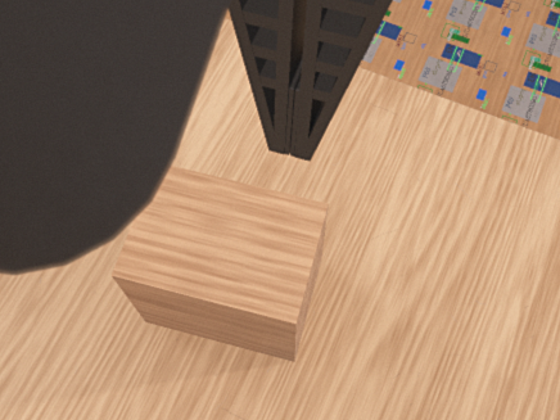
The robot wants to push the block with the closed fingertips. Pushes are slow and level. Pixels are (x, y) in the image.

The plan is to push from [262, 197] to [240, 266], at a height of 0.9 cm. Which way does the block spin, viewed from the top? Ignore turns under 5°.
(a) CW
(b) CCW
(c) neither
c
